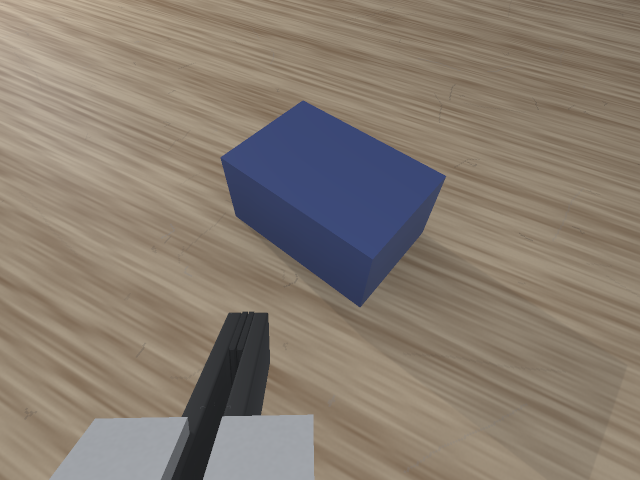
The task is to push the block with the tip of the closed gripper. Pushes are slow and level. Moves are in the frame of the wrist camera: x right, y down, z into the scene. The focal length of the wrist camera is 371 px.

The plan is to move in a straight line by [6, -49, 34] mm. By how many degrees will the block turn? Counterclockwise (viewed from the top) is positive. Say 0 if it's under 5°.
-27

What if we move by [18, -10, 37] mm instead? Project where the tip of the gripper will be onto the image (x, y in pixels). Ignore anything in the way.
[318, 282]

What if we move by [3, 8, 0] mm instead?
[260, 368]

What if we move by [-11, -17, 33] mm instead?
[237, 263]
